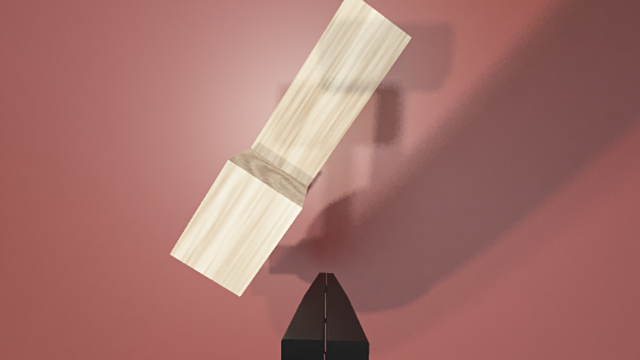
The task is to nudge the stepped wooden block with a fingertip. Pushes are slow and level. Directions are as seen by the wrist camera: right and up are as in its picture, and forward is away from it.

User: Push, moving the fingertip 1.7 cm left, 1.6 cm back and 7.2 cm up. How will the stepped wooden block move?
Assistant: It slides, and turns counterclockwise by about 15° (seen from above).

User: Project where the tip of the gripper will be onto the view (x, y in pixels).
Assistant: (292, 141)

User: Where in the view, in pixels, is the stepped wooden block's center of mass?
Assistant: (277, 169)
